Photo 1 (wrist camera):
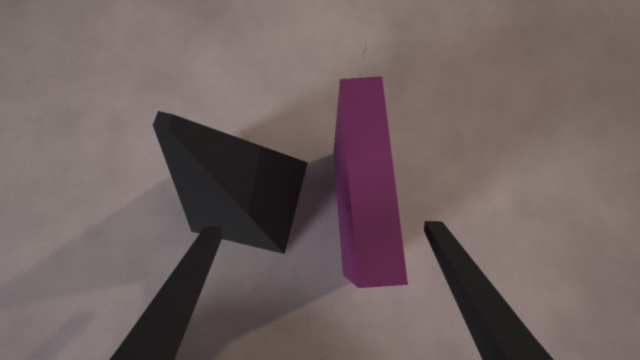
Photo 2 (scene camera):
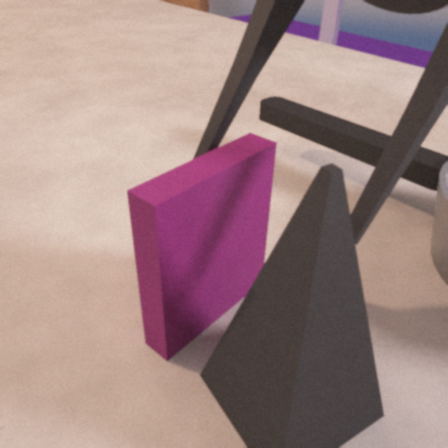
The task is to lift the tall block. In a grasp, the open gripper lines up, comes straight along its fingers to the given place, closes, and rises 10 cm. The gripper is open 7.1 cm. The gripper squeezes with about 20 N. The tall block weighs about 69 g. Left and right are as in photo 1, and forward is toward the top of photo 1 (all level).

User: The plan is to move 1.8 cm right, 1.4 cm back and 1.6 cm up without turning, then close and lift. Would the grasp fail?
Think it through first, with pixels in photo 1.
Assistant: Open fingertips: (263, 273) and (504, 267)
Their height above the table: 7.9 cm
Way in: clear.
The fingers overlap it by 0.3 cm from their tips.
Width at the pads: 1.3 cm
Once gripped, the pads press on it head-on.
Weight: about 69 g
Center of mass: (358, 197)
The pads can hold that.
Answer: No
